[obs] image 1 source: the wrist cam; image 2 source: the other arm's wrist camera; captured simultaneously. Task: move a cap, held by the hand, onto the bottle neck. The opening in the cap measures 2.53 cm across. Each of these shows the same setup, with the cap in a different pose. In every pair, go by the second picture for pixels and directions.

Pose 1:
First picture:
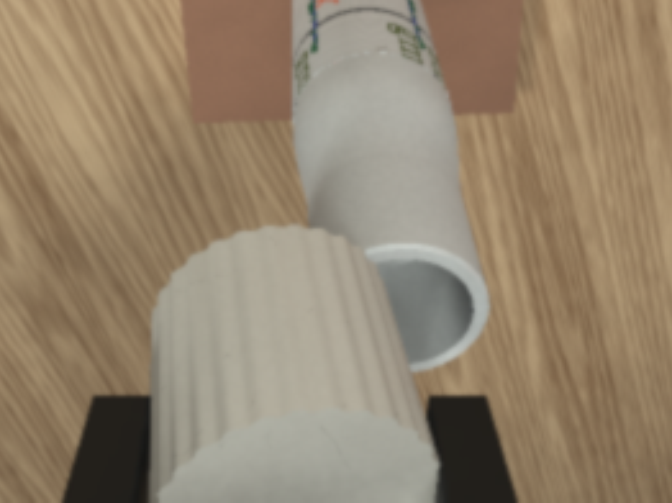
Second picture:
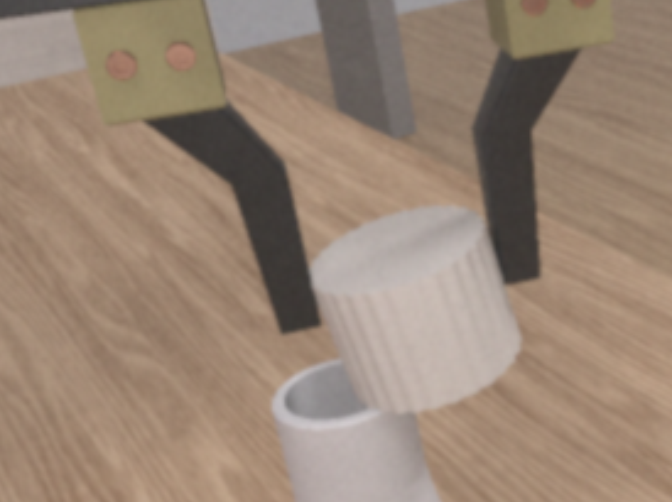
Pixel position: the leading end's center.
(438, 361)
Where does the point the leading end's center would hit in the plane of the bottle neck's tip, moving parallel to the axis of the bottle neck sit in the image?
(440, 372)

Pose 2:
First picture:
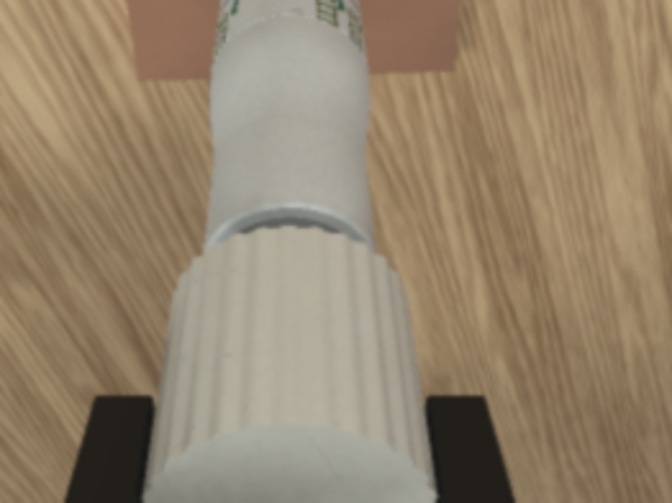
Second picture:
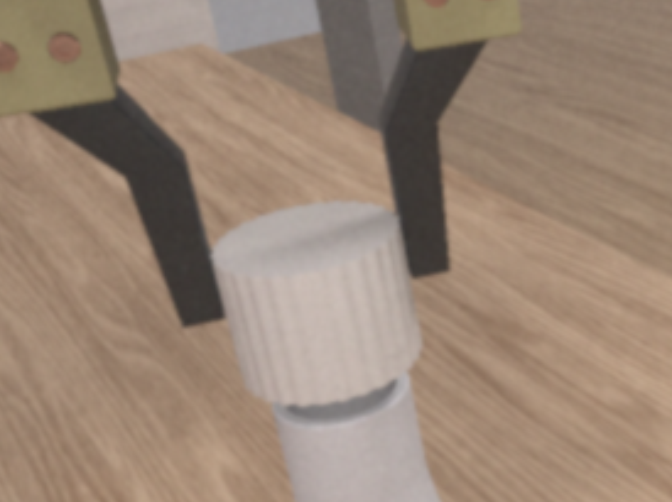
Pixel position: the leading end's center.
(333, 358)
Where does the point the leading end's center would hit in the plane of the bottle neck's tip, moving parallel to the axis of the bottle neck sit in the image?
(340, 389)

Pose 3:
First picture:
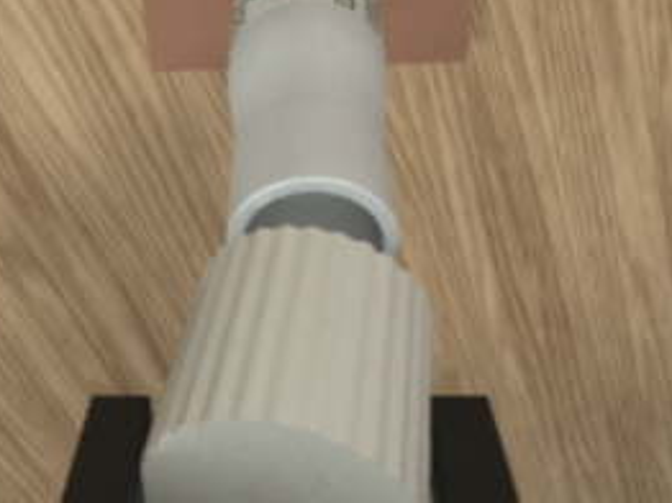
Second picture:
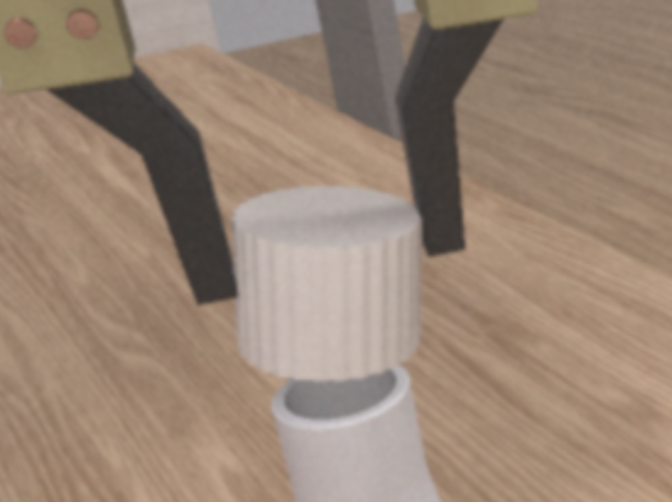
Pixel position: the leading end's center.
(330, 340)
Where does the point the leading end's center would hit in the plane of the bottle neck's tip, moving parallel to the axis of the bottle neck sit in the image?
(340, 383)

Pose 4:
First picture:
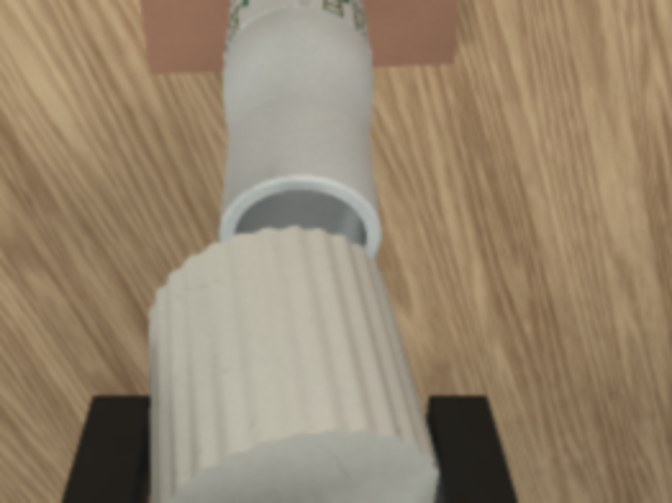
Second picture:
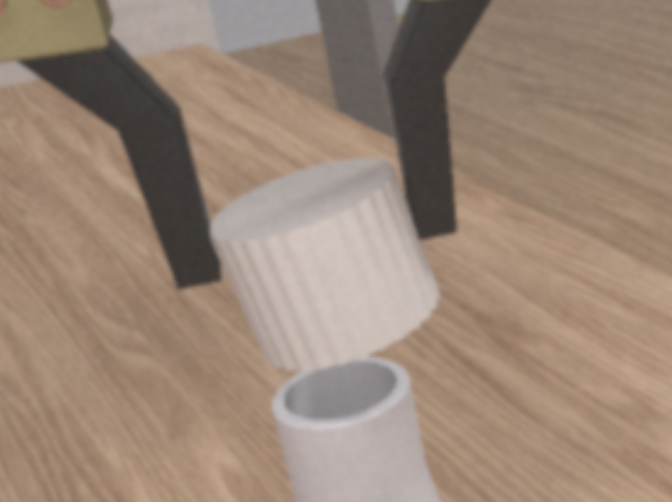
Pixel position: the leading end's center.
(352, 321)
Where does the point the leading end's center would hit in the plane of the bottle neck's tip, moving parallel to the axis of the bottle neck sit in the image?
(368, 394)
